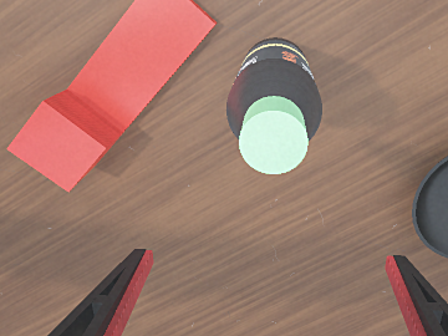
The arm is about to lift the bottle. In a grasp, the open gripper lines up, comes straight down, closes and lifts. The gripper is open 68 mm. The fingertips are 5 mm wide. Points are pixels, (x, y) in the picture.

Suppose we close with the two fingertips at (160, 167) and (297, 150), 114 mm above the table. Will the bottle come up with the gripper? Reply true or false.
false
